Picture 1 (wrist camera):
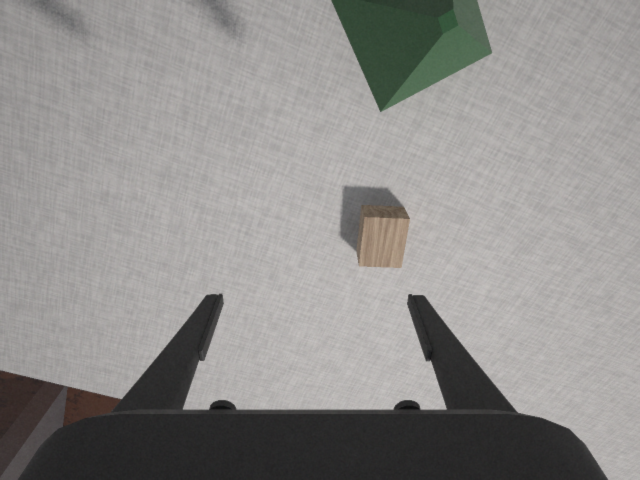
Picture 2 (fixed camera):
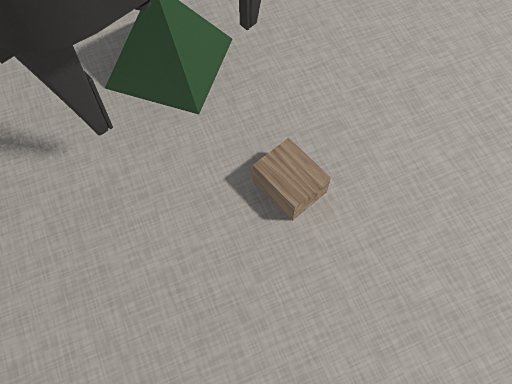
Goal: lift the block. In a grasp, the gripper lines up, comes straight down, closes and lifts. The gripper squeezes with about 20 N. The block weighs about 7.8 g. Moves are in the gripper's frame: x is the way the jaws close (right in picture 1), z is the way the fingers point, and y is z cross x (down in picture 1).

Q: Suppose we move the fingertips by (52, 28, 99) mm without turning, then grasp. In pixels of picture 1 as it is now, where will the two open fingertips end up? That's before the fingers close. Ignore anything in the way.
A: (352, 236) and (455, 236)

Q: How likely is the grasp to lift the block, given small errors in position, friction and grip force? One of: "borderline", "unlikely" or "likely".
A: likely

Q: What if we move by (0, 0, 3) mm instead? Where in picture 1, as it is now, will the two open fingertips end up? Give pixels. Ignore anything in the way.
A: (225, 292) and (405, 293)

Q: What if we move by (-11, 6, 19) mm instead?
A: (205, 281) and (365, 281)
